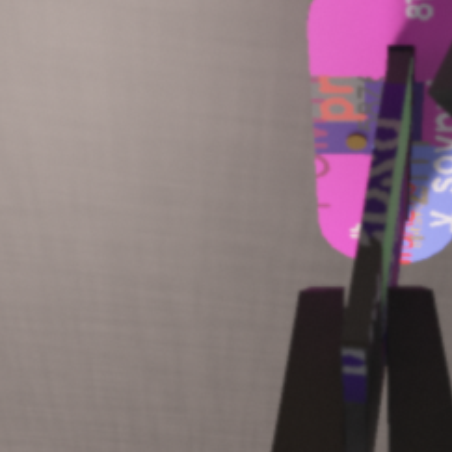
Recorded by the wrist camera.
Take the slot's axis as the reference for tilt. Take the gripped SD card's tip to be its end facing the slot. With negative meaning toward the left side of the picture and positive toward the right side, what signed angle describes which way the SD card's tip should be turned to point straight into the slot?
-5°

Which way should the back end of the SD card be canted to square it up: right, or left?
It should be canted right.

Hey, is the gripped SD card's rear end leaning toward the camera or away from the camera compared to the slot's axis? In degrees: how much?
0°

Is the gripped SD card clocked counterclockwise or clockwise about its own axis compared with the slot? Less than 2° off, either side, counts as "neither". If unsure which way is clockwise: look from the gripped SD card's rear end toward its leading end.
neither

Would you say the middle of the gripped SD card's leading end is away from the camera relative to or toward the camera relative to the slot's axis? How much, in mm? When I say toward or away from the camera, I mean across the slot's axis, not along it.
away, 0.1 mm

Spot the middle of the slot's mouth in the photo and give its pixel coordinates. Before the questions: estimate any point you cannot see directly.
(398, 140)

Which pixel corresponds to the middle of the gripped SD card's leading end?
(398, 143)

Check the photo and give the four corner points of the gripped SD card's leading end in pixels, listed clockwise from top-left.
(389, 49), (412, 51), (406, 223), (386, 221)

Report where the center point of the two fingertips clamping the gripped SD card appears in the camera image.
(366, 315)

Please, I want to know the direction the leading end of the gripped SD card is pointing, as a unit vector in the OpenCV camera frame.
[0.13, -0.83, 0.54]

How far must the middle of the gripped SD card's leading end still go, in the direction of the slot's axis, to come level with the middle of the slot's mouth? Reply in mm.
0.2 mm

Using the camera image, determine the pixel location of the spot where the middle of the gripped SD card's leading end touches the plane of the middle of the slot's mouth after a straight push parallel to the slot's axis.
(398, 141)
